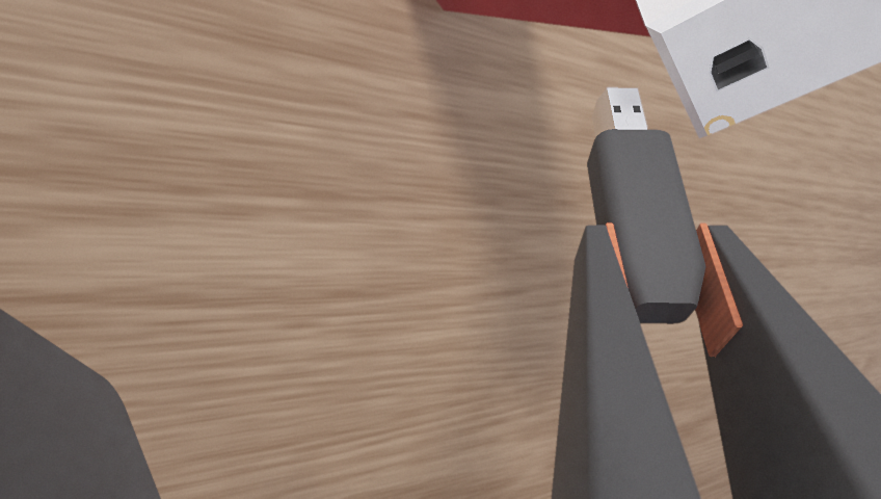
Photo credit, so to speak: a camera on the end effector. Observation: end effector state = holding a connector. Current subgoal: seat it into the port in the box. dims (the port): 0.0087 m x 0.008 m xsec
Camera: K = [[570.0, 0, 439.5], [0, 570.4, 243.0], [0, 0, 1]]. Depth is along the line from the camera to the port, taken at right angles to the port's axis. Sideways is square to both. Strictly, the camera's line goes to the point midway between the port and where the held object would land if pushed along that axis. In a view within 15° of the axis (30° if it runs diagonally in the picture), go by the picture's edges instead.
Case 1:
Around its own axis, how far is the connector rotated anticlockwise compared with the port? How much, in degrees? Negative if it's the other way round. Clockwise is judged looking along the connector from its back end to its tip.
-35.7
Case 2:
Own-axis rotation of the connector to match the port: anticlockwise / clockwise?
anticlockwise
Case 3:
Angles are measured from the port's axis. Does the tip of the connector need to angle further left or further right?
Further left
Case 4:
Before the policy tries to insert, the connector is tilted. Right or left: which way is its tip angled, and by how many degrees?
Right, 2.9 degrees
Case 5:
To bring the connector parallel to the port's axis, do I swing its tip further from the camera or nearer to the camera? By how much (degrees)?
3.7° further
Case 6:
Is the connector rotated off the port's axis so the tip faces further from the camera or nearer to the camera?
nearer
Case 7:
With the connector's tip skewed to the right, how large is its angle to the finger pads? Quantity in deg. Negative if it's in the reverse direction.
1.1
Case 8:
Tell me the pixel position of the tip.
(616, 102)
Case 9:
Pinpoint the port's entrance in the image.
(736, 64)
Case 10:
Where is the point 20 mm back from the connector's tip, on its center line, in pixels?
(634, 184)
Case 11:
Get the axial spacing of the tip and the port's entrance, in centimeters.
0.2
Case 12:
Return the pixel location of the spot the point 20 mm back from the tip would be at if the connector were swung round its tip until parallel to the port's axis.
(637, 177)
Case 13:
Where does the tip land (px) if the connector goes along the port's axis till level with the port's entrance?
(615, 94)
